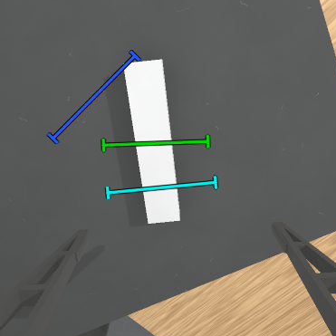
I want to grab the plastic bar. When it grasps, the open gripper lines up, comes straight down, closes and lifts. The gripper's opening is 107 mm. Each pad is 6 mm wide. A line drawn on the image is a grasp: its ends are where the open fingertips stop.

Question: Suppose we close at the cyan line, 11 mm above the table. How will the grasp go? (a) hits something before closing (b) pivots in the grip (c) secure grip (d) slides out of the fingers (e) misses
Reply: c
